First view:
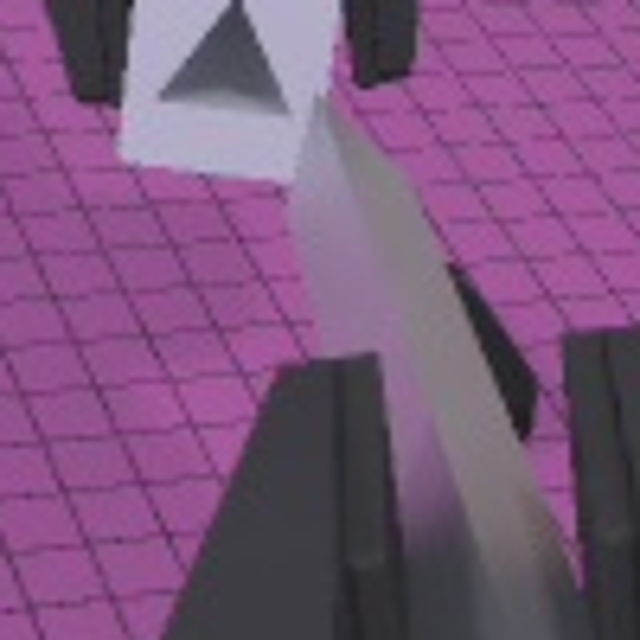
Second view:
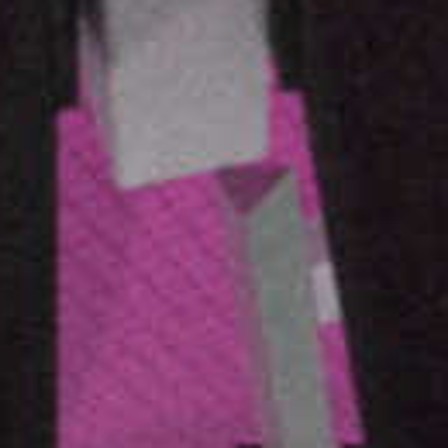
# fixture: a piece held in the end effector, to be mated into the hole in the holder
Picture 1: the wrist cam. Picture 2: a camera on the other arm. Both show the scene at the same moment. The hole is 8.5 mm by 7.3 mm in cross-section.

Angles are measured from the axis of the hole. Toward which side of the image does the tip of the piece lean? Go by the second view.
Left

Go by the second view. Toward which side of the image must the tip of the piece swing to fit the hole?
Right

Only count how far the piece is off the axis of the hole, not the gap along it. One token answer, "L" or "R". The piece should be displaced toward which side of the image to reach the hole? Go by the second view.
L

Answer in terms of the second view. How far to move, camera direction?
1.8 mm toward the camera.

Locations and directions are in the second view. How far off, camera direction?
1.8 mm too far from the camera.

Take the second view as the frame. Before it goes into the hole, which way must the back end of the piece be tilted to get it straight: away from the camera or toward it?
The back end must be tilted 4.5° away from the camera.

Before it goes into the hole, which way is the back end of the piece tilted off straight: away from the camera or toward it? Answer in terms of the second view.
The back end is tilted 4.5° toward the camera.

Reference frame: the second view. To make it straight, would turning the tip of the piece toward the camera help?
Yes
